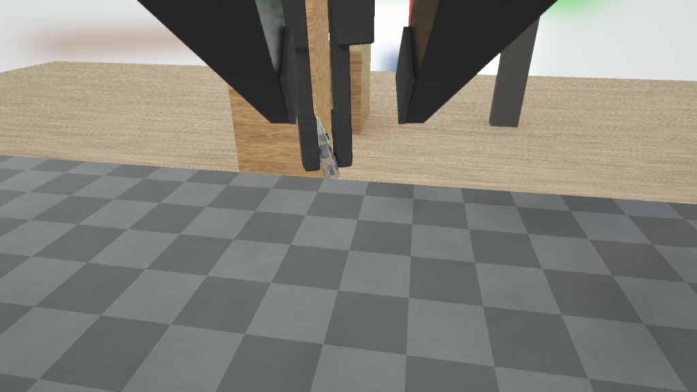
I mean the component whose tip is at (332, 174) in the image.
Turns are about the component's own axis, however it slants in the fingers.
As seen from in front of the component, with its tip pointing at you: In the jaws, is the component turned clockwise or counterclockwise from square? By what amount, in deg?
Counterclockwise, 10 degrees

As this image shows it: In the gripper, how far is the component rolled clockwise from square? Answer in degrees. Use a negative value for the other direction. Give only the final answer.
-10

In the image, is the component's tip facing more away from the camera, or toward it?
Toward
